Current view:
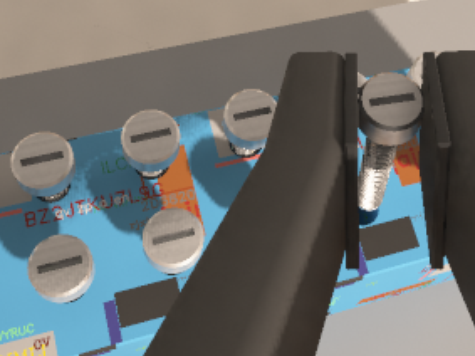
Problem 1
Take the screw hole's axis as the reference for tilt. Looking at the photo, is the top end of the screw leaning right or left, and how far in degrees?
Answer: Left, 6°

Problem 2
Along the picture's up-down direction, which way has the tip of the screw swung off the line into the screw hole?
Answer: Downward

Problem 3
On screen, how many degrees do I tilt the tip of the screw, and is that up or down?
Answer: 7°, up

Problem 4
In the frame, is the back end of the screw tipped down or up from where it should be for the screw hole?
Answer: up
